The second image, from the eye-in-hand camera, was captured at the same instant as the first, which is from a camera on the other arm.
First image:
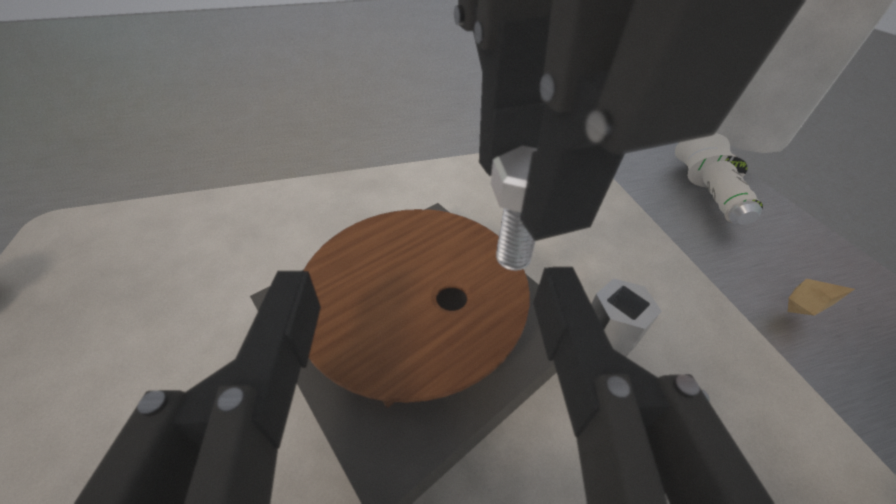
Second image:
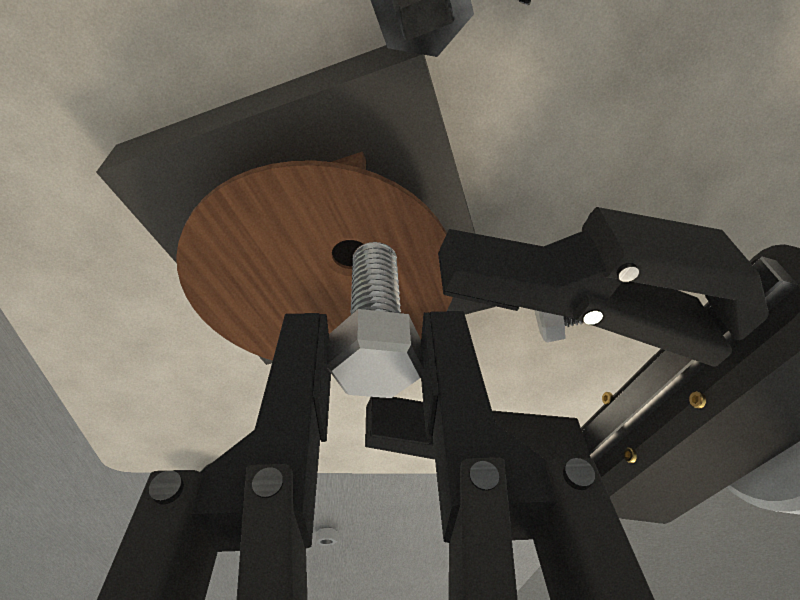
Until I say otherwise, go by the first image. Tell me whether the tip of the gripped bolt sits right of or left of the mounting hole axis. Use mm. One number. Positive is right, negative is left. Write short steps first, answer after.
Tip at x=513, y=258, mounting hole at x=451, y=295
Gap along the axis ≈ 22.8 mm
Pushed straight in, it lands at x=505, y=298
Its miss has a component of 53.5 px right
Scale that way ≈ 2.59 px/mm
Offset = 53.5 / 2.59 = 20.7 mm
Final answer: +20.7
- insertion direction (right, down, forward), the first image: [-0.01, 0.69, 0.72]
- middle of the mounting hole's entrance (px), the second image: x=350, y=257
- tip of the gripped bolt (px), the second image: x=374, y=258
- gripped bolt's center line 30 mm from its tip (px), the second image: x=376, y=347
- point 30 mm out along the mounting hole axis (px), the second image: x=347, y=327
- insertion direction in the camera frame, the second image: [-0.05, -0.70, 0.71]
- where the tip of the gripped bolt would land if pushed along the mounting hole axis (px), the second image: x=374, y=207
